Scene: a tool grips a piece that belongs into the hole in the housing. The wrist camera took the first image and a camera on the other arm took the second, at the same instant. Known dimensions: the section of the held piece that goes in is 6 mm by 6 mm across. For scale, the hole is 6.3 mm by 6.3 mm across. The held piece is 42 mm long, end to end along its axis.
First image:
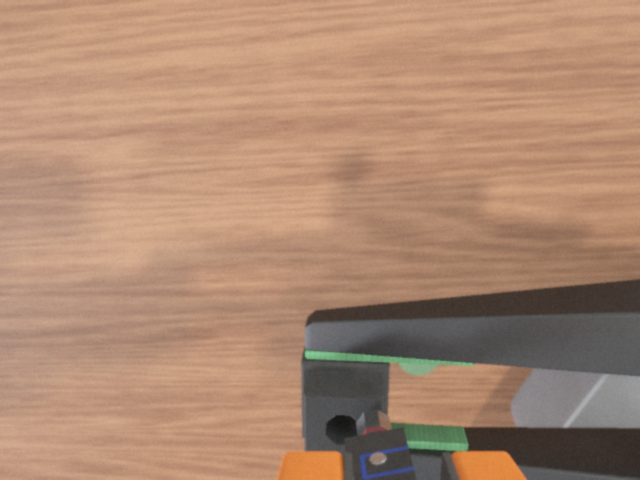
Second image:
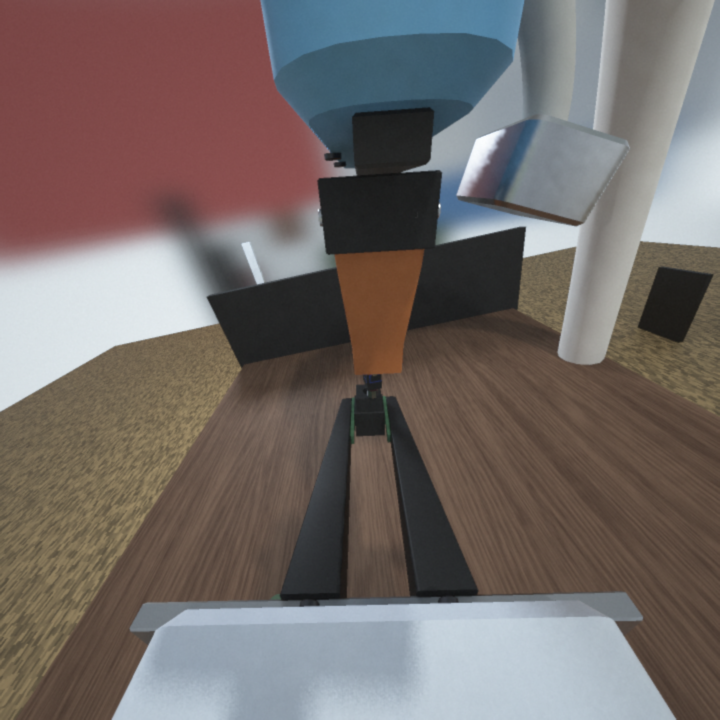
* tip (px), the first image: (373, 424)
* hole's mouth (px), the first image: (343, 430)
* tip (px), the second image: (372, 394)
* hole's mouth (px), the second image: (368, 390)
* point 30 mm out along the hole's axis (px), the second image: (366, 344)
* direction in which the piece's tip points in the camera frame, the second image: [0.05, 0.83, 0.55]
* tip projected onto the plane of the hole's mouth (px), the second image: (372, 396)
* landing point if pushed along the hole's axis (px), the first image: (373, 420)
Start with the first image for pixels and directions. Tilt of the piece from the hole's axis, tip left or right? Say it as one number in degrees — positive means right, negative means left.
-4
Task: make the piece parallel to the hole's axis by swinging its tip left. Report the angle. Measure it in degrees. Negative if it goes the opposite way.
-4
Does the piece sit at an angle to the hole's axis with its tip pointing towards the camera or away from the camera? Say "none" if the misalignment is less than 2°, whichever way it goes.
none
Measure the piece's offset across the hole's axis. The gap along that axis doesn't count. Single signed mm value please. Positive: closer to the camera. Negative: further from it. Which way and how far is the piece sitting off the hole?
2
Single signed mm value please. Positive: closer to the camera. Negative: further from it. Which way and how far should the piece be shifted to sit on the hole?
-2
